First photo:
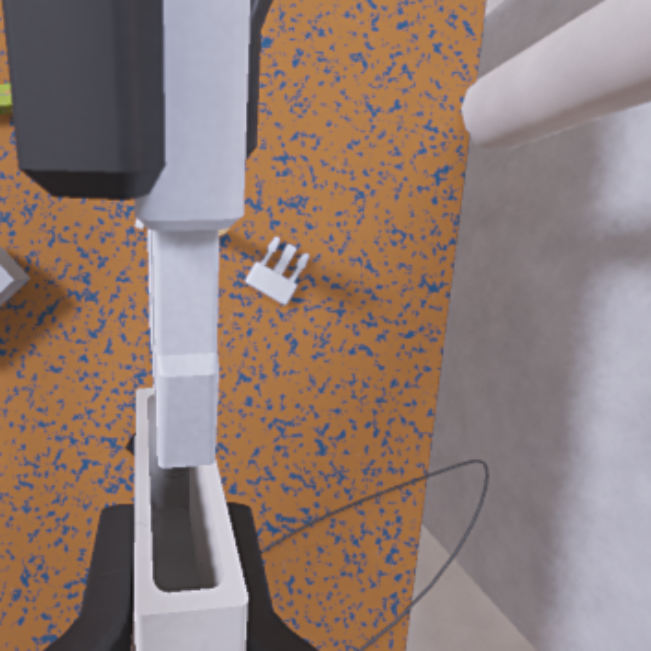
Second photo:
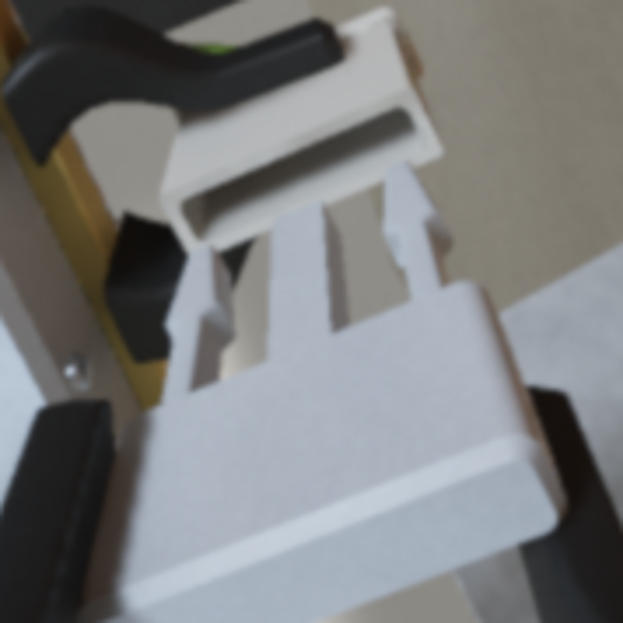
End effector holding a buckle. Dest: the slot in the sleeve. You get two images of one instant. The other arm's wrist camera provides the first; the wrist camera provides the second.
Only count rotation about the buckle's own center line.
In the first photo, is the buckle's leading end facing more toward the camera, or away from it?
away
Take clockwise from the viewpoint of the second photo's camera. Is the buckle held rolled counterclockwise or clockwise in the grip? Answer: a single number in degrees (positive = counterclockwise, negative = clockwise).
24
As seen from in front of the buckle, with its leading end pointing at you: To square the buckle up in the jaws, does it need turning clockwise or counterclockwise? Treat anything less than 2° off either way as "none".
counterclockwise
